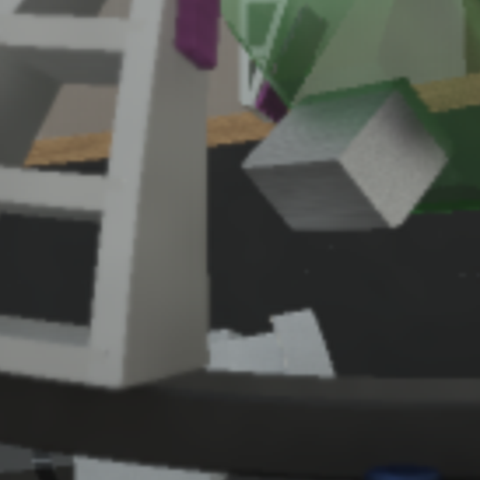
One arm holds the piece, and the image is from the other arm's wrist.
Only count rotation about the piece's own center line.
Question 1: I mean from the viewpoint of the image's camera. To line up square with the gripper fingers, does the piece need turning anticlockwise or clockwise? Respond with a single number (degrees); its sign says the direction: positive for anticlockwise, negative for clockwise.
-11
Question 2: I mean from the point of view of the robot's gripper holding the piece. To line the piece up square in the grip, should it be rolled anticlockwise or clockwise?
Anticlockwise
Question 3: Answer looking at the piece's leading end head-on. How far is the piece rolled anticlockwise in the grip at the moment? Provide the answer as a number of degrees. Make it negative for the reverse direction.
11
